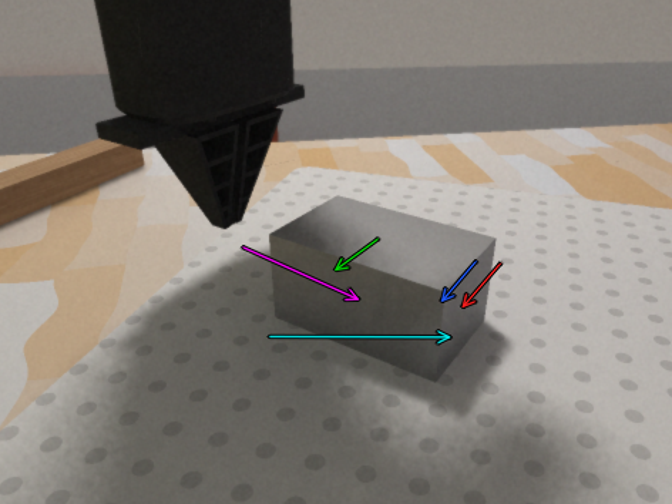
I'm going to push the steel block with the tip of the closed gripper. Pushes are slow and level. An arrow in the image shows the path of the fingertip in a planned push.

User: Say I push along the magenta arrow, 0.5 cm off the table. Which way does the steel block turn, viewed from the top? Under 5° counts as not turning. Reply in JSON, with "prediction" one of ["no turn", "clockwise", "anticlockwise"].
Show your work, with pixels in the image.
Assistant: The push goes from [243, 247] to [357, 299].
In the image, it goes mostly right.
The center of mass is at [381, 279]. Projected to the push's height, it's at [380, 309].
The push's line passes through the center of mass.
Pushing right, through the center of mass, slides it with almost no turn.
Answer: {"prediction": "no turn"}
